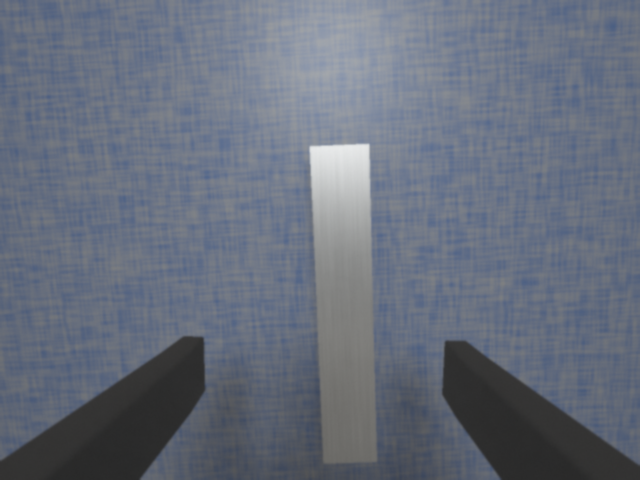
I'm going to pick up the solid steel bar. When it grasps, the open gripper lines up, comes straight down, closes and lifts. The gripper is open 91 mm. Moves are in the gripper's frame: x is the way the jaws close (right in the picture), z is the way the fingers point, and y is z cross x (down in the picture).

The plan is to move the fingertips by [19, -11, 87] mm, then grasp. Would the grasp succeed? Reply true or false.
true

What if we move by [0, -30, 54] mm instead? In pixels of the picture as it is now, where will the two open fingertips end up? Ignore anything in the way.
[236, 263] and [413, 266]

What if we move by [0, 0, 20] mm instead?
[218, 344] and [429, 348]
